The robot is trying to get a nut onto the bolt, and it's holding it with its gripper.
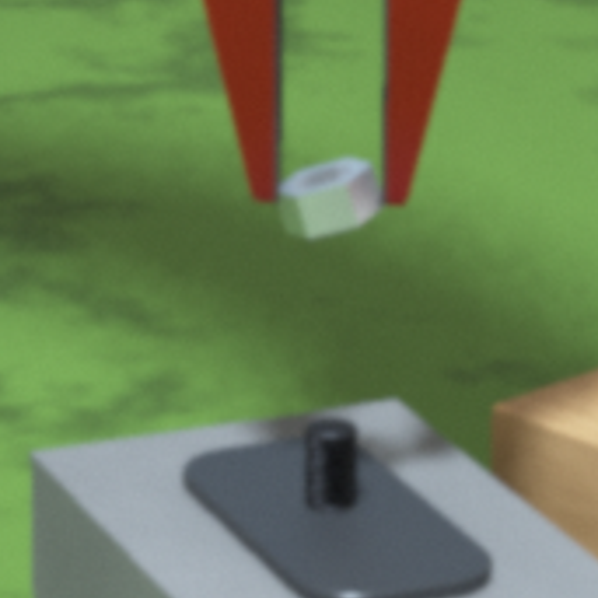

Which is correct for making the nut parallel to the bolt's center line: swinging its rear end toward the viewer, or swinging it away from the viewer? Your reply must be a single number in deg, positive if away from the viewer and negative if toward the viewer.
-1

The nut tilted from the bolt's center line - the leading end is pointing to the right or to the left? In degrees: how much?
Right, 17°

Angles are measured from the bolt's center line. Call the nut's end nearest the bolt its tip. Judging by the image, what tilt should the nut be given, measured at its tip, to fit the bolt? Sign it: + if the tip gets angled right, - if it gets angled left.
-17°

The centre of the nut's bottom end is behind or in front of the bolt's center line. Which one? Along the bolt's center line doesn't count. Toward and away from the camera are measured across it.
Behind

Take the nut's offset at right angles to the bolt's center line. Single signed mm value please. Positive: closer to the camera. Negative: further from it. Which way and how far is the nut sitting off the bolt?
-3.1
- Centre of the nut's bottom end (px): [336, 220]
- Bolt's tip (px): [331, 426]
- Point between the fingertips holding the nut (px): [330, 197]
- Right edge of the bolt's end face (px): [358, 427]
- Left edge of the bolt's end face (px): [305, 426]
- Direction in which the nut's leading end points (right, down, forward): [0.26, 0.92, 0.29]

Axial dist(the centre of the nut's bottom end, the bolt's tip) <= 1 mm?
No
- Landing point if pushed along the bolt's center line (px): [333, 419]
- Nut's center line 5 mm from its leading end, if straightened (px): [336, 187]
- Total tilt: 17°
